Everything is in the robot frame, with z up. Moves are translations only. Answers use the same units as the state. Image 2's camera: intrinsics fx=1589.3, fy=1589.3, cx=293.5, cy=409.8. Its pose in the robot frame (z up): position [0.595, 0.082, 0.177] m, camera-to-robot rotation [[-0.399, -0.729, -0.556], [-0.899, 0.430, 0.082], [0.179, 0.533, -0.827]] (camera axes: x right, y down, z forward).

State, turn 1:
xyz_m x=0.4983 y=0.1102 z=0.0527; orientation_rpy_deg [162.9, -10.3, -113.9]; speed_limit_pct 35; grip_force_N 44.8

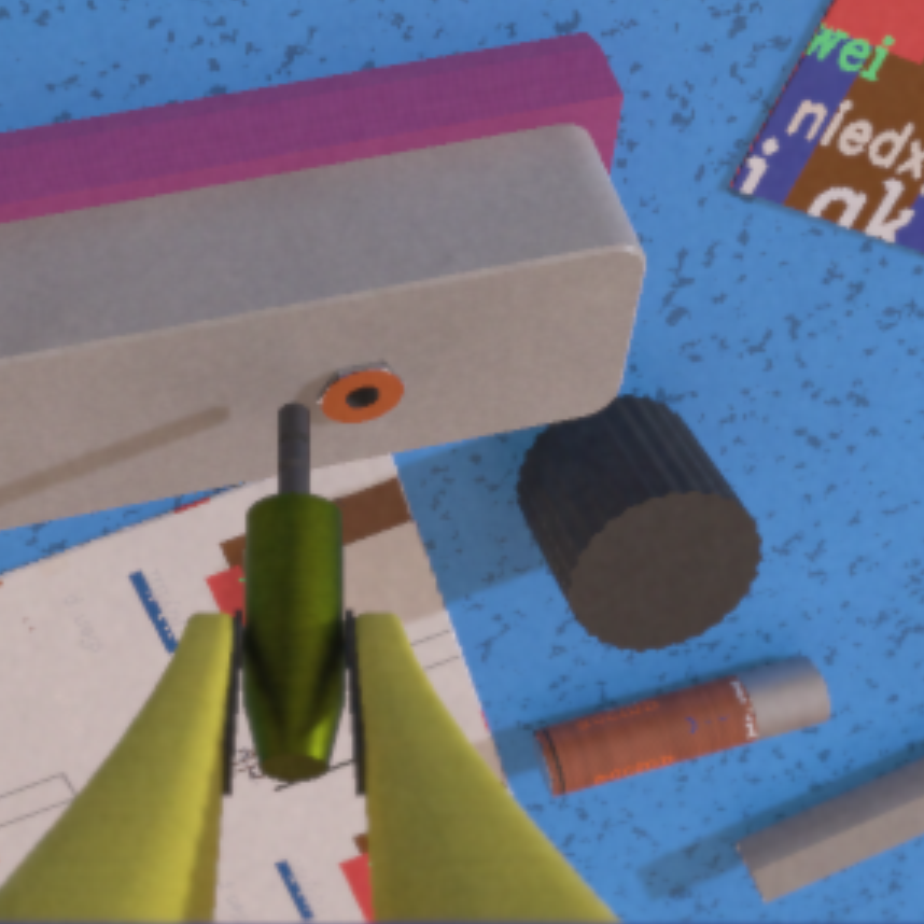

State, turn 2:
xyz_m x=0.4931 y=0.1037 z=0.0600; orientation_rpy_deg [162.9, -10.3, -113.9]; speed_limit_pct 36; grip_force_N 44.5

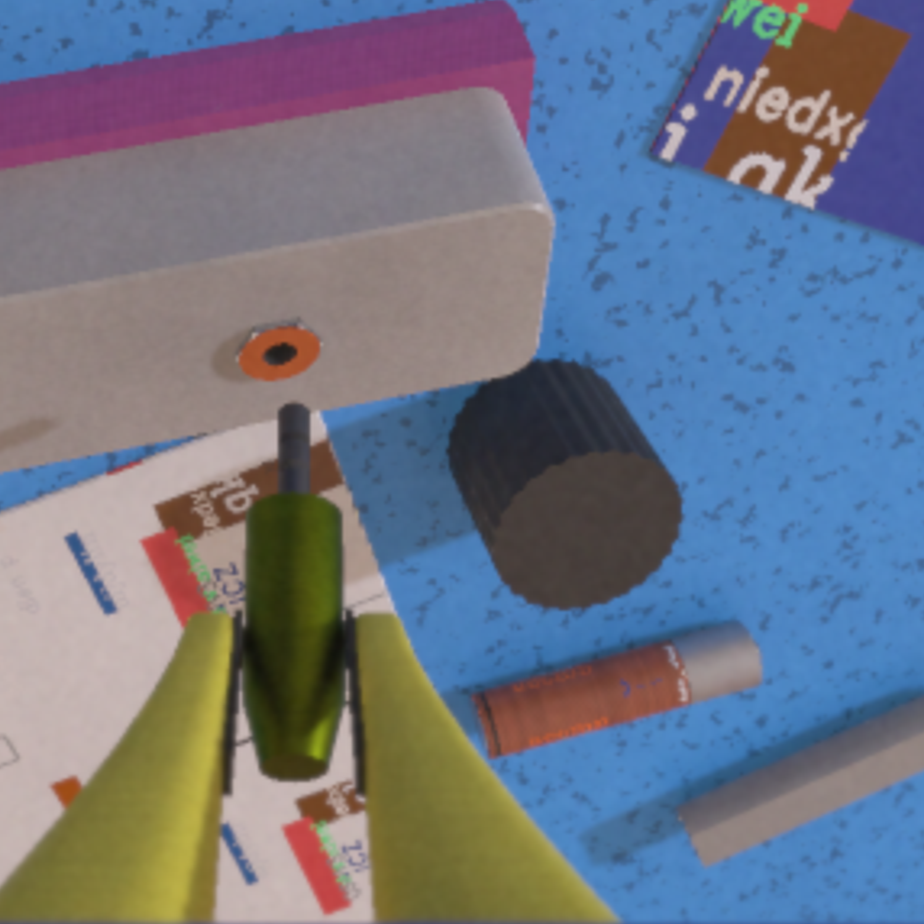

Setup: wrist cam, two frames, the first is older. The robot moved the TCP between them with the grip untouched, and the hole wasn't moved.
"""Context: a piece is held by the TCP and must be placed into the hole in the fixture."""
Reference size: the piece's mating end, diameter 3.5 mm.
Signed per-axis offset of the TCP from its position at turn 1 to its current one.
x=-0.0052 y=-0.0065 z=0.0073
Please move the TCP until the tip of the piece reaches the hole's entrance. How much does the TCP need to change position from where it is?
x=0.0010 y=-0.0006 z=-0.0097
